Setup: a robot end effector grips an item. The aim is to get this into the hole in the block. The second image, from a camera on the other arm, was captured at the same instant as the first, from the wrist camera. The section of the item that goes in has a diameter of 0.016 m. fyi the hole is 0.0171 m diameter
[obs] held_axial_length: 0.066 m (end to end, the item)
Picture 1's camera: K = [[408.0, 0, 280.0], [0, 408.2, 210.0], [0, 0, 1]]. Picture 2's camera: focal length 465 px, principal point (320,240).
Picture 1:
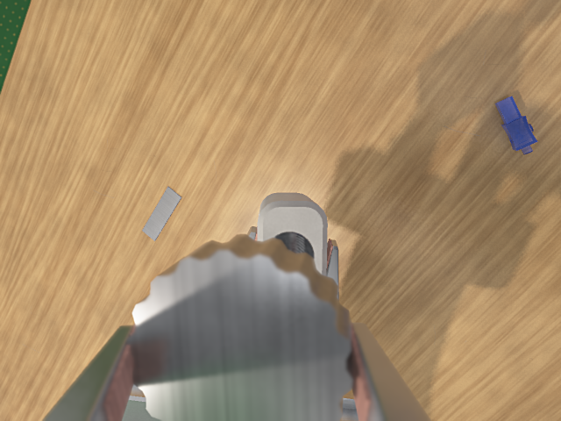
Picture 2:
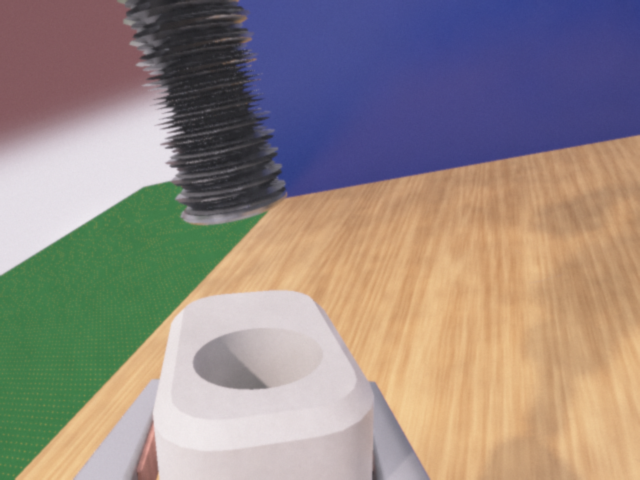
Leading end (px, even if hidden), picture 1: (290,254)
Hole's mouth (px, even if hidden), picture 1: (291,273)
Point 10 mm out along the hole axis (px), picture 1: (293,281)
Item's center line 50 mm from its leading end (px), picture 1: (255,322)
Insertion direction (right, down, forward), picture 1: [-0.03, -0.11, 0.99]
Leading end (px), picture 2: (236,207)
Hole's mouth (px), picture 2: (258,354)
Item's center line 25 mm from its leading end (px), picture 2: (189,23)
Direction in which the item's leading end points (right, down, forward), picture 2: [0.18, 0.93, 0.33]
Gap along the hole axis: 18.1 mm
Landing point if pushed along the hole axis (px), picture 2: (241,322)
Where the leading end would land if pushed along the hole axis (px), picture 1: (287,243)

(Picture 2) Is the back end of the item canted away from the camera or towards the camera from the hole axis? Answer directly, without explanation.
Towards

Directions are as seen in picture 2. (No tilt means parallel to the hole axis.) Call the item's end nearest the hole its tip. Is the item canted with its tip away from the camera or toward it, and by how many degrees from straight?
Tip away from the camera, 4°

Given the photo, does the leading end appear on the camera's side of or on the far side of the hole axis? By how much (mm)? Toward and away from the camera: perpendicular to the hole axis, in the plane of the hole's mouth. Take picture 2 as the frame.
Far side, 11.1 mm

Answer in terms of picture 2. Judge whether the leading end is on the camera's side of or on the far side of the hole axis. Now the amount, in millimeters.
Far side, 11.1 mm
